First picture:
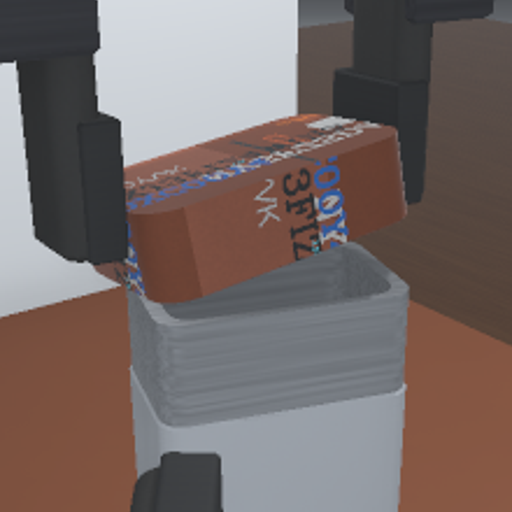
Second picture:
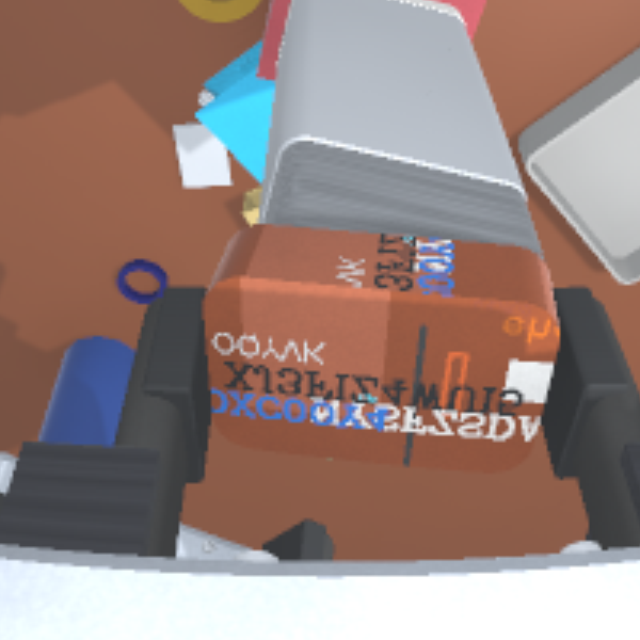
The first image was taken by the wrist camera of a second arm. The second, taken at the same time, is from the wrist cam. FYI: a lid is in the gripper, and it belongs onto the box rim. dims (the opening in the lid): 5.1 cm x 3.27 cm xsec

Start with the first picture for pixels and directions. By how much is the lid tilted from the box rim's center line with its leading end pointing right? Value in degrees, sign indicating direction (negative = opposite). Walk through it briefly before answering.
Leading end at [249, 240]
10 mm back along its center line: [240, 190]
If it were straight, that would be at [249, 190]
The difference has a component of 8.7 px left
At about 5.32 px/mm, that's 8.7 / 5.32 = 1.6 mm
Its rear end leans asin(1.6 / 10) = 9° that way, so its leading end points right
So: 9

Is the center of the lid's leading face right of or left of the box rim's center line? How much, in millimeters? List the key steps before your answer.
Leading end at [249, 240], box rim at [264, 279]
Gap along the axis ≈ 8.3 mm
Pushed straight on, it lands at [250, 280]
Its miss has a component of 14.6 px left
Scale that way ≈ 5.1 px/mm
Offset = 14.6 / 5.1 = 2.9 mm
So: Left, 2.9 mm

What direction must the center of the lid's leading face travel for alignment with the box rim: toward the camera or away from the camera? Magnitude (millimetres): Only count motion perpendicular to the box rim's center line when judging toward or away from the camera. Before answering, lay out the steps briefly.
The first picture: leading end at [249, 240], box rim at [264, 279]
The second picture: leading end at [383, 323], box rim at [396, 296]
Let g be the gap along the axis, d the offset away from the first picture's camera, and s the offset to the right in the first picture
s ≈ -2.9 mm
In the first picture it looks 7.4 mm out along the axis: 0.93 g + 0.37 d = 7.4
In the second picture it looks 4.6 mm out along the axis: 0.67 g - 0.58 d + 0.47 s = 4.6
Solving: g = 8.3 mm, d = -0.7 mm
So: Away, 0.7 mm

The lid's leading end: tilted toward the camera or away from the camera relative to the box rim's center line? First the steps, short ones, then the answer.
If it were straight, the lid would be seen about 70° from end-on
It's seen about 72° from end-on
Its rear end leans 72 - 70 = 2° away from the camera, so its leading end points toward the camera
So: Toward

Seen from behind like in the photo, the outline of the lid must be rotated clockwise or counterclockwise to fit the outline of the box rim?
clockwise
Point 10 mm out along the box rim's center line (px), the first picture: [264, 230]
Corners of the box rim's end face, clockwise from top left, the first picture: [120, 266], [352, 238], [417, 292], [159, 329]
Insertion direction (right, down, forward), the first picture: [0.00, 0.89, 0.46]
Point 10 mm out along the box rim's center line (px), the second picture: [399, 334]
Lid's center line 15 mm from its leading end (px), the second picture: [376, 379]
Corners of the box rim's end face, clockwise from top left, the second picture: [280, 198], [554, 256], [489, 375], [244, 332]
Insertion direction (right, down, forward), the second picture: [0.03, -0.61, 0.79]
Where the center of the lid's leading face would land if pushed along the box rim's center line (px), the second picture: [380, 292]

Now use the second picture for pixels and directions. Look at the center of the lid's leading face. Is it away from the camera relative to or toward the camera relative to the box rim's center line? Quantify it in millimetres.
Toward, 1.2 mm

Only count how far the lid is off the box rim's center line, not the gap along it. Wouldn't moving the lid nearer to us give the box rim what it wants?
No

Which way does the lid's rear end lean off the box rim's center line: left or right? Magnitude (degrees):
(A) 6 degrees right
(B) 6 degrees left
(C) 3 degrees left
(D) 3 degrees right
B

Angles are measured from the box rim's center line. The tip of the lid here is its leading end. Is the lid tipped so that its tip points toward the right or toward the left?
Its tip points toward the right.
